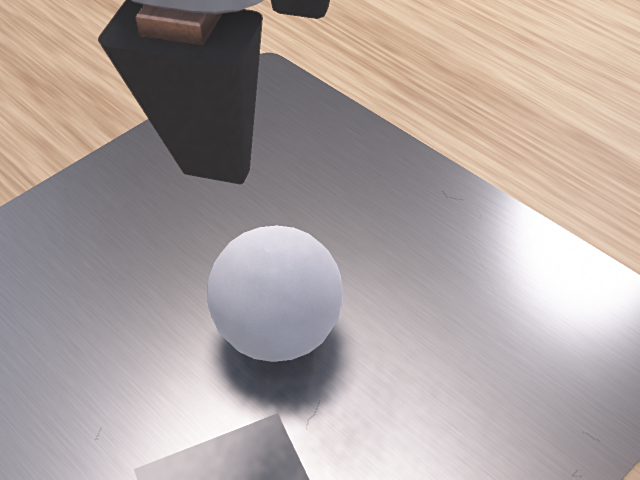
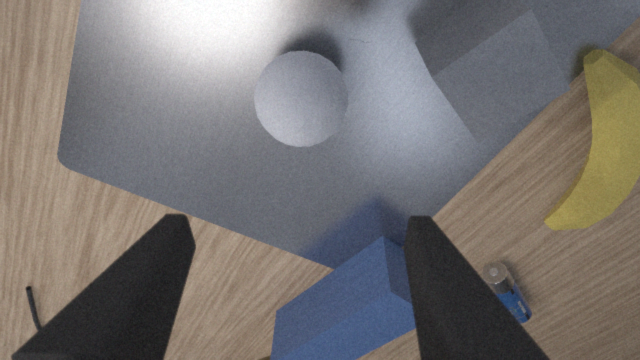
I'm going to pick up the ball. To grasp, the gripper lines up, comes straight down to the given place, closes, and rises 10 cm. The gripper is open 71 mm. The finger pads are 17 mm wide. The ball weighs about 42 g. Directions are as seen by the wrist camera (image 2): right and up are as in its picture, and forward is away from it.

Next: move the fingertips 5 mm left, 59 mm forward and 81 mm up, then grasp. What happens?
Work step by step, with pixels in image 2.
Open fingertips: (222, 49) and (368, 48)
Their height above the table: 33 mm
Way in: clear.
The fingers overlap it by 5 mm from their tips.
They only catch its edge, so the first finger pushes it aside.
Answer: A finger catches its edge, and pushes it aside.

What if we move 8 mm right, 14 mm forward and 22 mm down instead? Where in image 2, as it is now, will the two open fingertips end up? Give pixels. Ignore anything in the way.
(226, 284) and (419, 286)

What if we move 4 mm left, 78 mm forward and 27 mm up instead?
(233, 161) and (366, 162)
